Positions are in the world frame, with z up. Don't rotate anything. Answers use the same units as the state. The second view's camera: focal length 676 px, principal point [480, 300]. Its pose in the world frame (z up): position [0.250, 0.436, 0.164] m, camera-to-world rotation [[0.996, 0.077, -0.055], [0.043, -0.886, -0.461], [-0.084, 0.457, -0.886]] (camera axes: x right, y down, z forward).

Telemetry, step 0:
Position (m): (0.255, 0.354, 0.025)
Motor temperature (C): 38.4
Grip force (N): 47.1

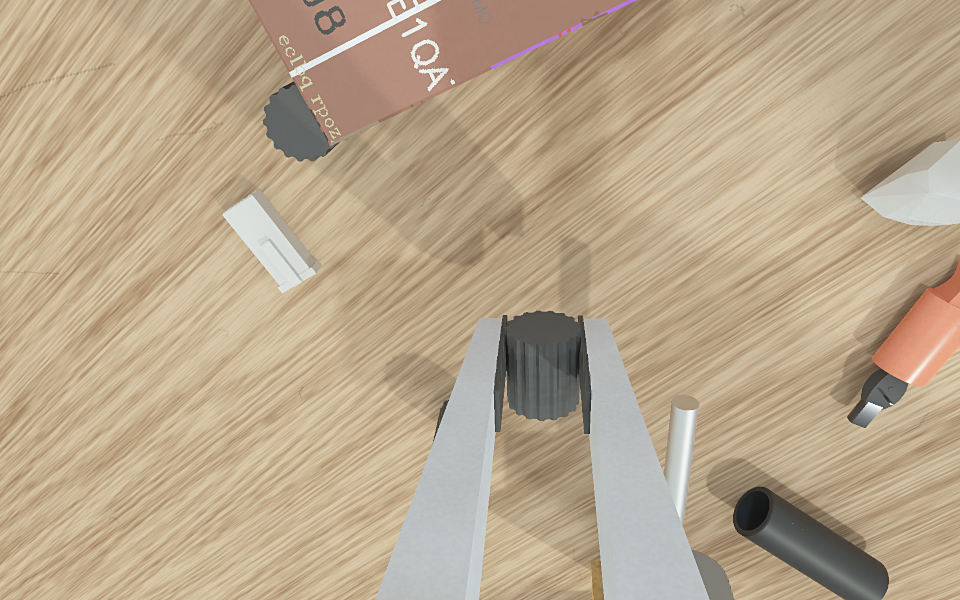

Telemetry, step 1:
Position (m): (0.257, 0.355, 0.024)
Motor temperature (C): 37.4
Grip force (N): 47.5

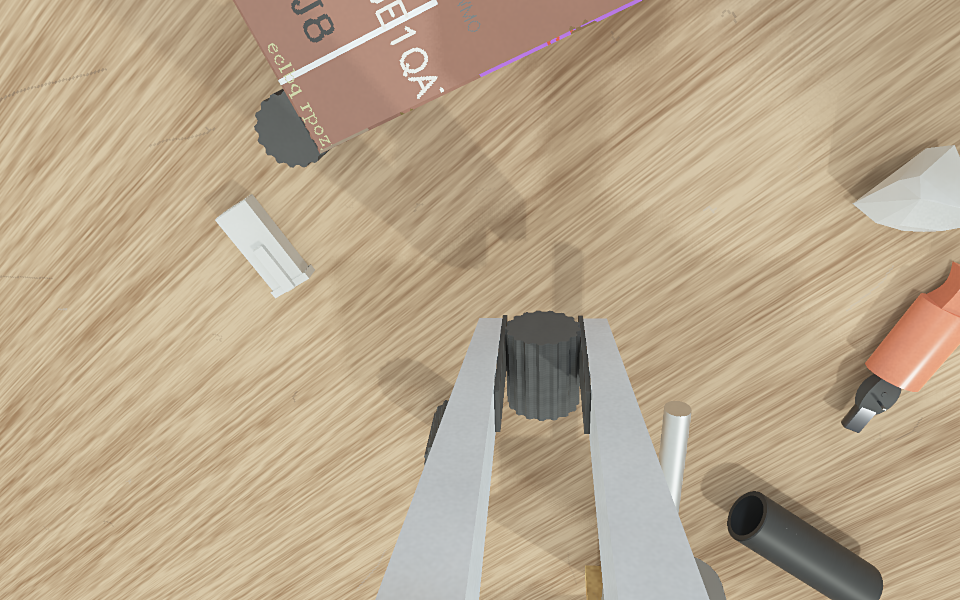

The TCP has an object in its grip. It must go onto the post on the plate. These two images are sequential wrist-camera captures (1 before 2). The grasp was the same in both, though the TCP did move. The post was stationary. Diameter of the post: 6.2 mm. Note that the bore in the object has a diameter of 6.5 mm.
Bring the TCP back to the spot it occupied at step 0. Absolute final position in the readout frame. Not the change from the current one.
(0.255, 0.354, 0.025)

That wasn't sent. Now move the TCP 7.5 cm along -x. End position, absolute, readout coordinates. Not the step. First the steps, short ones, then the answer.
Now at (0.257, 0.355, 0.024)
Move by (-0.075, 0.000, 0.000)
x: 0.257 - 0.075 = 0.182
y: 0.355 + 0.000 = 0.355
z: 0.024 + 0.000 = 0.024
Answer: (0.182, 0.355, 0.024)
